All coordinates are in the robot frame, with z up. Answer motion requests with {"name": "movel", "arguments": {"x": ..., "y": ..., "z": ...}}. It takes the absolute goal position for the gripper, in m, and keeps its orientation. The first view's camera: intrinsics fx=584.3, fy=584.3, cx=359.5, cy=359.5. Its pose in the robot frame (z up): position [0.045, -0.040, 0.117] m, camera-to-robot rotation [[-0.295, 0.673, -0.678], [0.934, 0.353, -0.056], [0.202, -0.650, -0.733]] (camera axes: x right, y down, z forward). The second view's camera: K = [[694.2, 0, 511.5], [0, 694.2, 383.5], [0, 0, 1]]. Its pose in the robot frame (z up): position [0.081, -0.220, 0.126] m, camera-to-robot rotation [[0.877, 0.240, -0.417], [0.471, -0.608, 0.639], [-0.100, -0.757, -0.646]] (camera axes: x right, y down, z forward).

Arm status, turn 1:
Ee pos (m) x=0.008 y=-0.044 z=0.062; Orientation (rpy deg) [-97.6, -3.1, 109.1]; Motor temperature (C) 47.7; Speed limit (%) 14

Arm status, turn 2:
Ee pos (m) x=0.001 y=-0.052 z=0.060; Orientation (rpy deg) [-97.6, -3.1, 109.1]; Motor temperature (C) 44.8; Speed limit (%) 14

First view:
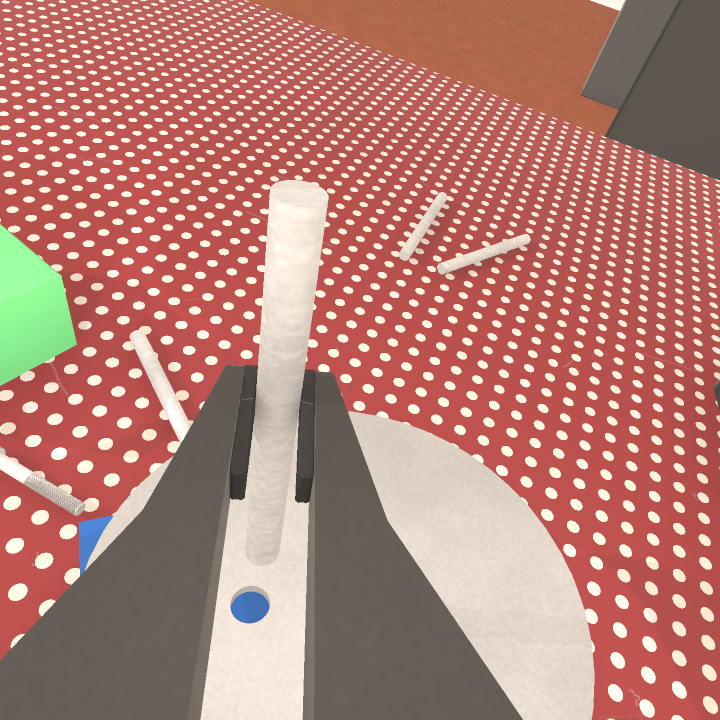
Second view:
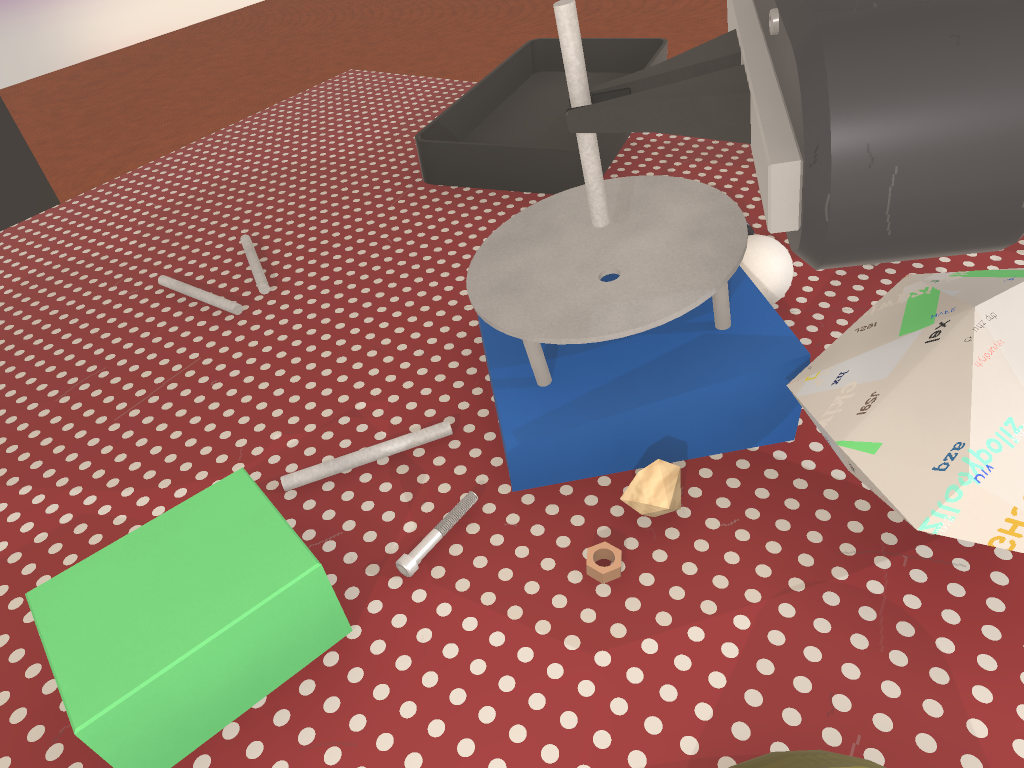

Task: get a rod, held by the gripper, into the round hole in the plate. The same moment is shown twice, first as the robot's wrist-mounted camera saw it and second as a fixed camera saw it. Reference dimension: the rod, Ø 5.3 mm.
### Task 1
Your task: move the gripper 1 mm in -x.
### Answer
{"name": "movel", "arguments": {"x": 0.000, "y": -0.052, "z": 0.060}}
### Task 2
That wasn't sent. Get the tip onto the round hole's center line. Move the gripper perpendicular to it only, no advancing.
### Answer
{"name": "movel", "arguments": {"x": 0.001, "y": -0.054, "z": 0.060}}
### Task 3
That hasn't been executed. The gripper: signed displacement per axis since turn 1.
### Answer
x=-0.007 y=-0.008 z=-0.002
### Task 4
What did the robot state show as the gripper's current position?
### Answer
x=0.001 y=-0.052 z=0.060
